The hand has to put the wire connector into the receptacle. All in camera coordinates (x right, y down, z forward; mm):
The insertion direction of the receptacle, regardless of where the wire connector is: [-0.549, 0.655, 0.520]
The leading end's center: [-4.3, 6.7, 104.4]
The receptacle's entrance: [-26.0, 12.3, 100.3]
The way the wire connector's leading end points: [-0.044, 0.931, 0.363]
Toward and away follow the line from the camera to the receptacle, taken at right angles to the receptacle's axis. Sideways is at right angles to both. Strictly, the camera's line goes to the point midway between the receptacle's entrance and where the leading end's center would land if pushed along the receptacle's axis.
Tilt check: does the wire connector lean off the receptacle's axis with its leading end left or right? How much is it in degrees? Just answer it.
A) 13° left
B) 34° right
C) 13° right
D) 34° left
B
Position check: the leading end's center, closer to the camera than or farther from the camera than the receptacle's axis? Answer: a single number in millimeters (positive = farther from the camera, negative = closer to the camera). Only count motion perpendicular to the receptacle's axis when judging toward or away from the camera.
+12
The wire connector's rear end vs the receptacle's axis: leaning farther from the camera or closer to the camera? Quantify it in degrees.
farther, 8°
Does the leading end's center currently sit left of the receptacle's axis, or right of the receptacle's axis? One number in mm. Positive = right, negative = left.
+14
